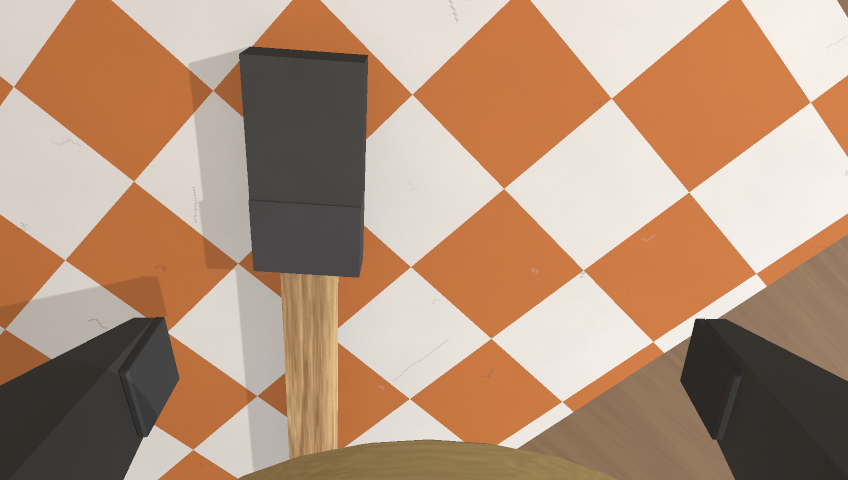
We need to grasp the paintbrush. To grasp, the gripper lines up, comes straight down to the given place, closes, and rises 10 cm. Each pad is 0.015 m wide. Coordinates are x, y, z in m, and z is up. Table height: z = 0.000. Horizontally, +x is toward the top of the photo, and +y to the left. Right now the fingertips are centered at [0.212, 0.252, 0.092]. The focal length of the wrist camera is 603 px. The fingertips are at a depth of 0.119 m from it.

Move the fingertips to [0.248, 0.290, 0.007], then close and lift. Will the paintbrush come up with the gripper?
Yes.

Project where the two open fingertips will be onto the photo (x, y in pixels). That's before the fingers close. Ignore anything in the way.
[132, 69] and [473, 68]

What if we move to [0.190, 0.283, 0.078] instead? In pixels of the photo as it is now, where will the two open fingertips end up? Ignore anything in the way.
[82, 384] and [512, 386]
